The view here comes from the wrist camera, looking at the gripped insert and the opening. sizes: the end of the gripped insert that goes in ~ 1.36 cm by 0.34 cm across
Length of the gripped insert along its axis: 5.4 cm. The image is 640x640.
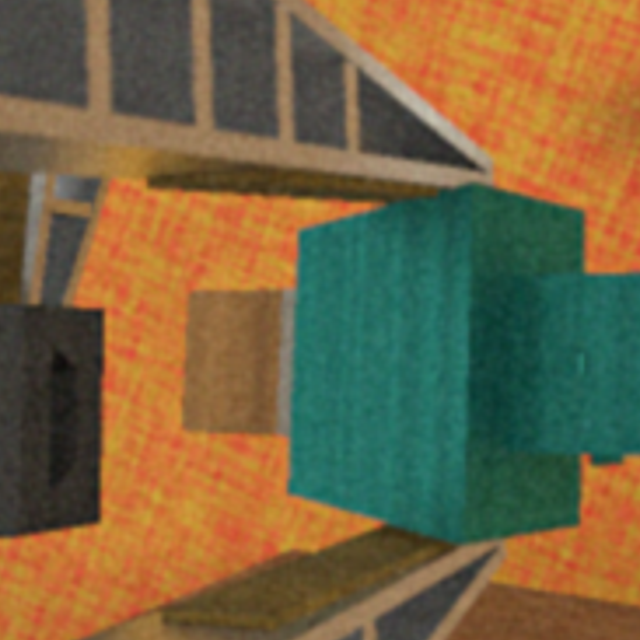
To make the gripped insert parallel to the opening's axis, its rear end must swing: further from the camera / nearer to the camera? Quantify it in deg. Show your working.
If it were straight, the gripped insert would be seen about 53° from end-on
It's seen about 45° from end-on
Its rear end leans 53 - 45 = 8° nearer to the camera, so its tip points further from the camera
So: 8° further

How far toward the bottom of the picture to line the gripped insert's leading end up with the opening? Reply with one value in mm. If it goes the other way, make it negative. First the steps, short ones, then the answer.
Tip at (196, 361), opening at (64, 417)
Gap along the axis ≈ 13.6 mm
Pushed straight in, it lands at (84, 362)
Its miss has a component of 54.8 px toward the top of the picture
Scale that way ≈ 10.01 px/mm
Offset = 54.8 / 10.01 = 5.5 mm
So: 5.5

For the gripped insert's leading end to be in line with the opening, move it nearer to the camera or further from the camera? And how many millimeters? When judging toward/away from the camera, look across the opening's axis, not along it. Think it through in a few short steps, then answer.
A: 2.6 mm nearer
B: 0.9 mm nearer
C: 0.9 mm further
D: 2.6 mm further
Tip at (196, 361), opening at (64, 417)
Gap along the axis ≈ 13.6 mm
Pushed straight in, it lands at (84, 362)
Its miss has a component of 18.6 px further from the camera
Scale that way ≈ 7.07 px/mm
Offset = 18.6 / 7.07 = 2.6 mm
So: A

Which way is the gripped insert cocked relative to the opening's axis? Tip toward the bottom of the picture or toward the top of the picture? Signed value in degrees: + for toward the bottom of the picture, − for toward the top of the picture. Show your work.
Tip at (196, 361)
30 mm back along its center line: (449, 363)
If it were straight, that would be at (473, 358)
The difference has a component of 5.8 px toward the bottom of the picture
At about 11.27 px/mm, that's 5.8 / 11.27 = 0.5 mm
Its rear end leans asin(0.5 / 30) = 1° that way, so its tip points toward the top of the picture
So: -1

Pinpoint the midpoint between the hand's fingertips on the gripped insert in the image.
(456, 357)

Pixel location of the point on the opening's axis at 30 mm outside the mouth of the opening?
(325, 419)

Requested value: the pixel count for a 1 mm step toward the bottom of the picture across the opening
10.1

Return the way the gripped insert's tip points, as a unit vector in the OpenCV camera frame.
[-0.88, 0.04, 0.47]
